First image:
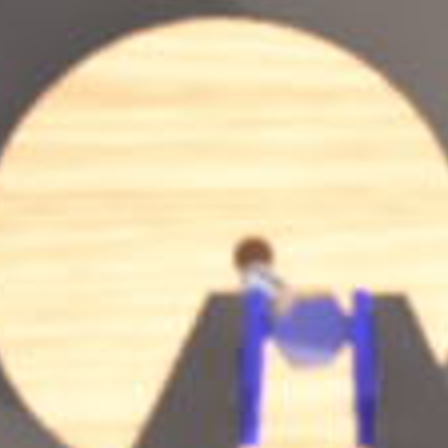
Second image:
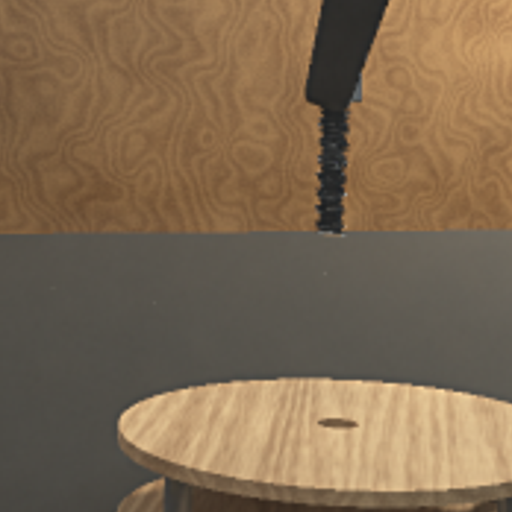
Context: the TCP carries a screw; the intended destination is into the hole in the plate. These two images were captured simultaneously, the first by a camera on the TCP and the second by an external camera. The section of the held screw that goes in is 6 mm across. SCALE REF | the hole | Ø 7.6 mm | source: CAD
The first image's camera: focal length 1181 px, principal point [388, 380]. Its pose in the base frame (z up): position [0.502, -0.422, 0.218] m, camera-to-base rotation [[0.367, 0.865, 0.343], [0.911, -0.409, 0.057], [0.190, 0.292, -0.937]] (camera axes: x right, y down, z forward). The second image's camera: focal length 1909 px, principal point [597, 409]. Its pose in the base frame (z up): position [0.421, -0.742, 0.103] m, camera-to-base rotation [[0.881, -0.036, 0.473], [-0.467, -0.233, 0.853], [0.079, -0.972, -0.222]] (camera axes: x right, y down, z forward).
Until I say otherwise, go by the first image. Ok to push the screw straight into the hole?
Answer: No. Tilt the screw's rear end 8.5 deg left, pivoting on its tip. Shift the screw 2.3 mm right and 3.1 mm toward the bottom of the picture. Then push it straight in.

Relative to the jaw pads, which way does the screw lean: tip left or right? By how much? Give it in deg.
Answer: left, 15.8 deg

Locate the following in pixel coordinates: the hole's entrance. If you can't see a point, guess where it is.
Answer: [253, 257]

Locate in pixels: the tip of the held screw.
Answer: [257, 285]

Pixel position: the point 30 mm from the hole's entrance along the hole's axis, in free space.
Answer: [270, 297]

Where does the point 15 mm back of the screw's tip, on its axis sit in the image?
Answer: [284, 307]

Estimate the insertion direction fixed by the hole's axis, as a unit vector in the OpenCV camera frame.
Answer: [-0.19, -0.29, 0.94]

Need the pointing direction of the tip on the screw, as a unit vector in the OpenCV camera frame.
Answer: [-0.33, -0.27, 0.90]

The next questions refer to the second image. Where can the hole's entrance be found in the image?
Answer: [337, 423]

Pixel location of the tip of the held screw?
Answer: [329, 235]

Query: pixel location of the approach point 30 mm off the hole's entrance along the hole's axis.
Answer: [346, 262]

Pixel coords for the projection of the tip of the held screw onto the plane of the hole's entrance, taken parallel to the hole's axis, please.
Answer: [320, 425]

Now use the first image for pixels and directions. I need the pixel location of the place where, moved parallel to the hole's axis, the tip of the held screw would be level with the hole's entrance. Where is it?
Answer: [239, 239]

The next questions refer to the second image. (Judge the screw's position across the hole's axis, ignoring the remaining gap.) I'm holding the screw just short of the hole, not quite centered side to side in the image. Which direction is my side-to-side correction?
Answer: Rightward.

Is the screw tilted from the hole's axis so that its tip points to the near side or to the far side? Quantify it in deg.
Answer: near side, 8.5 deg
